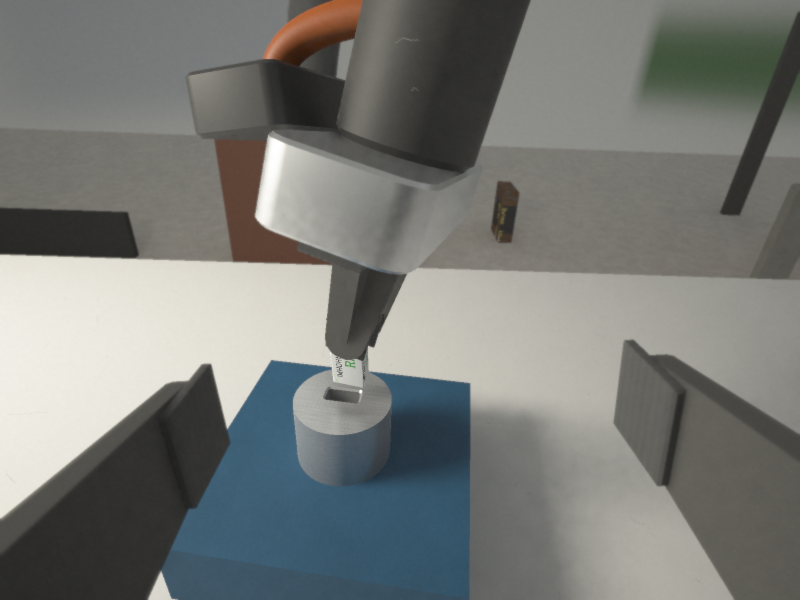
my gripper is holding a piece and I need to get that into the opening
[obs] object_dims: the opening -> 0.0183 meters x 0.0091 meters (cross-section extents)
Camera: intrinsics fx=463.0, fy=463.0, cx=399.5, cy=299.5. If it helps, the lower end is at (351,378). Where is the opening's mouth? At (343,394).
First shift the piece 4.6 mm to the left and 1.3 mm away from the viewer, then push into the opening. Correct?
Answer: Not yet. Swing the piece's rear end 2.4° to the right and 9.8° away from the viewer, pivoting on its lower end. Turn it 5.8° anticlockwise, as seen from its rear end. Then make that move, and slide it straight in.
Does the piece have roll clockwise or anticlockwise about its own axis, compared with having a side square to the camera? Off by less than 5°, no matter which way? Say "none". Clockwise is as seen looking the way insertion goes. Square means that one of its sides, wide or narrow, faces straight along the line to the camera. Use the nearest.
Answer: Clockwise
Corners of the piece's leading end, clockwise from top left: (338,369), (369,376), (364,388), (332,381)
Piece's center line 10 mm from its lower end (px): (350,365)
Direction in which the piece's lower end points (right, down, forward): [-0.01, 0.77, 0.63]
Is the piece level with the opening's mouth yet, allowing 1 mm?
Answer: No
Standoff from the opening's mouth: 11.6 mm
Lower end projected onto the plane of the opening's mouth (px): (351,395)
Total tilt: 10.1°
